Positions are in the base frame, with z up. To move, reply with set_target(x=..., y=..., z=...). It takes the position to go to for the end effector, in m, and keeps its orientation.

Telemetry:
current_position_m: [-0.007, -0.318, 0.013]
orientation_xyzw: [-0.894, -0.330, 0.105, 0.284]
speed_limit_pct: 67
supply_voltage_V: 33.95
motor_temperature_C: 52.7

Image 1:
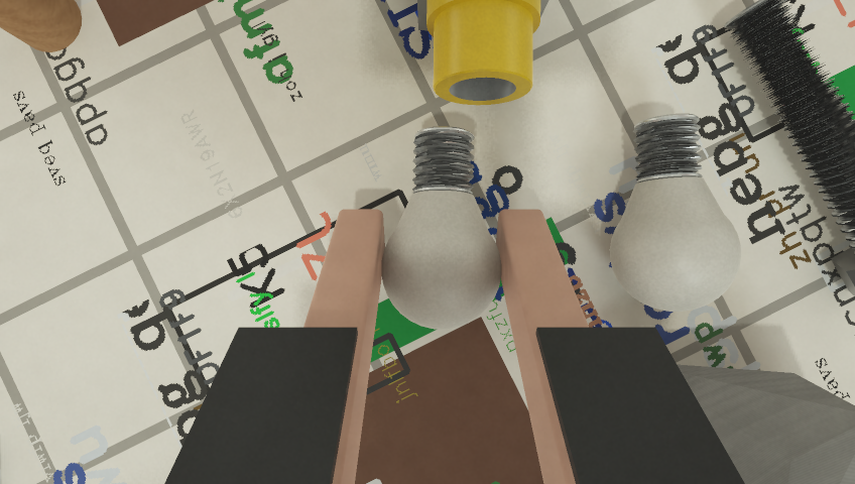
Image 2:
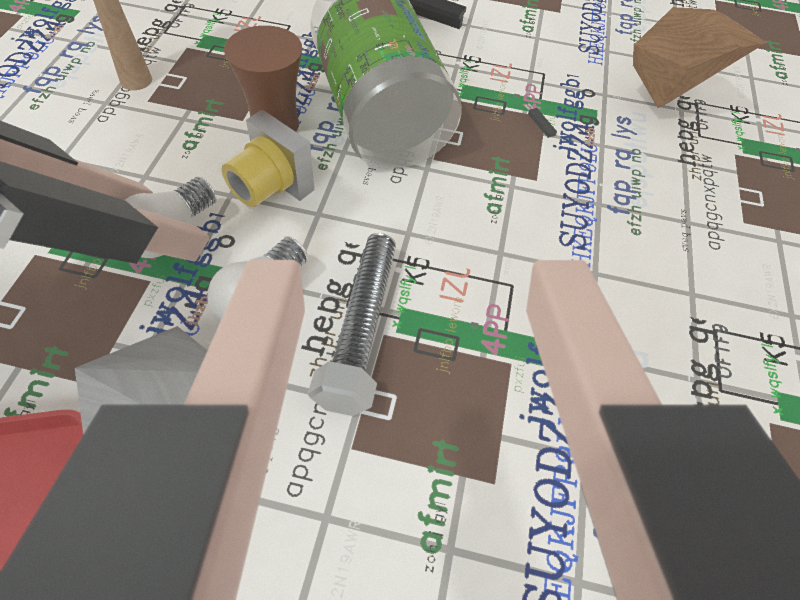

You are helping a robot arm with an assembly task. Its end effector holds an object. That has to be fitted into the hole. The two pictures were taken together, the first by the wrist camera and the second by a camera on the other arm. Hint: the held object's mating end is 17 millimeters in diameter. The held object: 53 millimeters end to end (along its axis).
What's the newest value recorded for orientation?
[-0.894, -0.330, 0.105, 0.284]

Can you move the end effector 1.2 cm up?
set_target(x=-0.007, y=-0.318, z=0.025)
